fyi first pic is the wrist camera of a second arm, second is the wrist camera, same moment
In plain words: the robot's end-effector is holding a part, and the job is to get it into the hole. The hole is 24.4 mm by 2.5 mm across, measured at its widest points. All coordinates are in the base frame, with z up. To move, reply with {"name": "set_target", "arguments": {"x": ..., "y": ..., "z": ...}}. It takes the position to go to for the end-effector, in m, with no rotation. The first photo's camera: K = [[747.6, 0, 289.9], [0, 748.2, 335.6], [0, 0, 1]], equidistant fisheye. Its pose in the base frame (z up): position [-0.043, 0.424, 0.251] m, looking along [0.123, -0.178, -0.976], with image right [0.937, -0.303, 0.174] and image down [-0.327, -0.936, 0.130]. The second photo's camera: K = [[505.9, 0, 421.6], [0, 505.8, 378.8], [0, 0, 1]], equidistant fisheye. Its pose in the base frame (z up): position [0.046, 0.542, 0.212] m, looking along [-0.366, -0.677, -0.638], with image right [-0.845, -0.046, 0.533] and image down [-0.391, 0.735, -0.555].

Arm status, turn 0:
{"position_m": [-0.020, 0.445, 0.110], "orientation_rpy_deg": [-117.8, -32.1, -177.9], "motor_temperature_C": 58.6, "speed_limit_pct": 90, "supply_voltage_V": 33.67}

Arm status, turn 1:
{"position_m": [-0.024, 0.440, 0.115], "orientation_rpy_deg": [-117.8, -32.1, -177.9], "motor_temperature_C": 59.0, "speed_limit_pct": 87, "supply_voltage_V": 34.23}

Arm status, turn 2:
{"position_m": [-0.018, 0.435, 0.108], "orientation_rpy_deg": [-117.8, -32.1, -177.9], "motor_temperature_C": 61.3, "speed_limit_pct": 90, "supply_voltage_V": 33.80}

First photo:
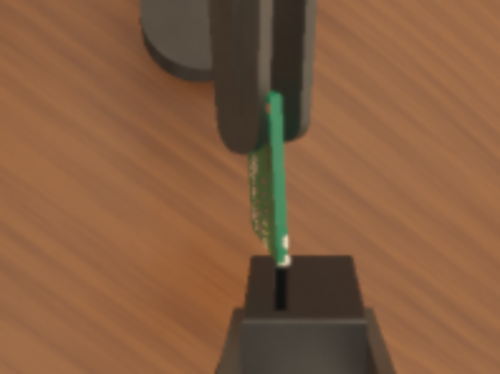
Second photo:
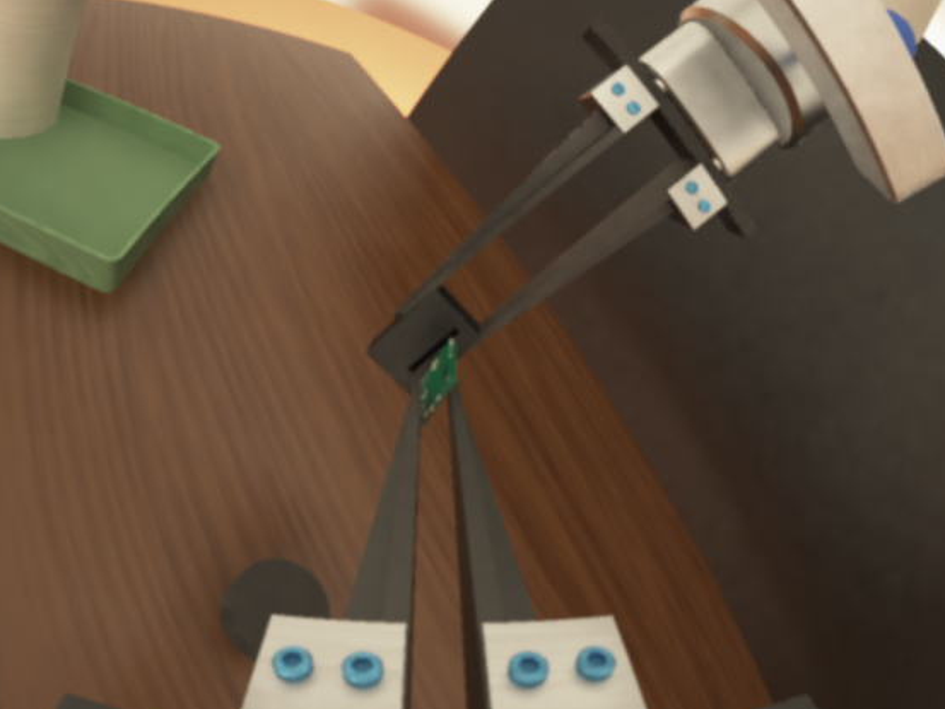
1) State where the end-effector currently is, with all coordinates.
[-0.018, 0.435, 0.108]

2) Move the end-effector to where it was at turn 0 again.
{"name": "set_target", "arguments": {"x": -0.020, "y": 0.445, "z": 0.110}}
